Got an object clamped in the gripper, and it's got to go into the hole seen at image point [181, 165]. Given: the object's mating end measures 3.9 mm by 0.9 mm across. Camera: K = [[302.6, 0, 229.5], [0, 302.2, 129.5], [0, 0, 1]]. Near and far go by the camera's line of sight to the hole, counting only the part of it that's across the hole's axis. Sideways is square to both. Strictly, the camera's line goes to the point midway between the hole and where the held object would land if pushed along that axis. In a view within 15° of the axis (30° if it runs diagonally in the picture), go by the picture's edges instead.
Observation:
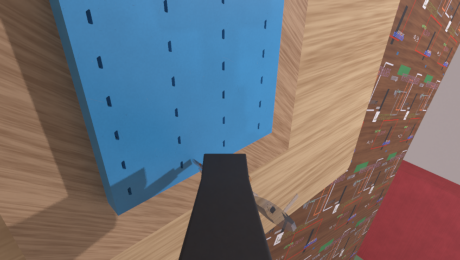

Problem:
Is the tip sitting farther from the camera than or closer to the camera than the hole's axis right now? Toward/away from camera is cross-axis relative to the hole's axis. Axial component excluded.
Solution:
Farther

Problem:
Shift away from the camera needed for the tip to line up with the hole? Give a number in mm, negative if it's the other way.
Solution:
-4.0

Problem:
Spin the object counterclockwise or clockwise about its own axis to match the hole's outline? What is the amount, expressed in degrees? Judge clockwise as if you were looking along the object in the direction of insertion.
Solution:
Hard to tell from this view: somewhere between 43° clockwise and 0°. I'd look again from closer, or from another side.

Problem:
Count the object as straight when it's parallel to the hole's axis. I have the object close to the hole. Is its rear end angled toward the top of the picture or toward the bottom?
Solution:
Top

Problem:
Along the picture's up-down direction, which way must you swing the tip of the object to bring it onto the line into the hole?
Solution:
Upward

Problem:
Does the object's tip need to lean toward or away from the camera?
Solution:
It needs to lean toward the camera.

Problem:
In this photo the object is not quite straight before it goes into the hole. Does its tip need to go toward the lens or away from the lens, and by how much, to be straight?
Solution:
Toward the lens, 5°
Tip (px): x=193, y=161
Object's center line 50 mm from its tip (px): x=271, y=212
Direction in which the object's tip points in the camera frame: [-0.67, -0.31, 0.67]
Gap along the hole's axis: 0.9 mm
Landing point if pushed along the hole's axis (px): x=192, y=160
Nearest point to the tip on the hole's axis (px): x=182, y=166
